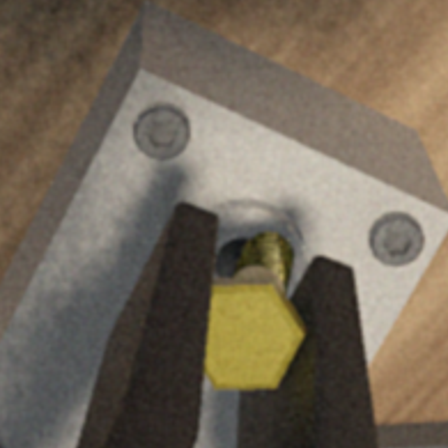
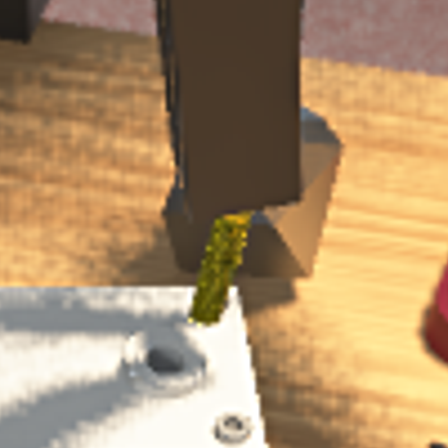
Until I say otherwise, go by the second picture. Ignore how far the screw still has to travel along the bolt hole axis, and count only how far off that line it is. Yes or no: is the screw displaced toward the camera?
No
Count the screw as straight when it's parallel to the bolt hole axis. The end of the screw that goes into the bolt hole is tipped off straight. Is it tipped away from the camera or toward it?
toward
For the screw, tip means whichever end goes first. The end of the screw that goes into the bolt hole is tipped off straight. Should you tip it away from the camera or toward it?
away
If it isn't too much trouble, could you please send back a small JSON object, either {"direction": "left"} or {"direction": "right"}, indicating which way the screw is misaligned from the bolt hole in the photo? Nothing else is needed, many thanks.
{"direction": "right"}
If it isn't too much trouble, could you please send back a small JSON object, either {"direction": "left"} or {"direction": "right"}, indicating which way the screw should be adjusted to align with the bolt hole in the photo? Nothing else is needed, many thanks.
{"direction": "left"}
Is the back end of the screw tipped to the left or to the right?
right
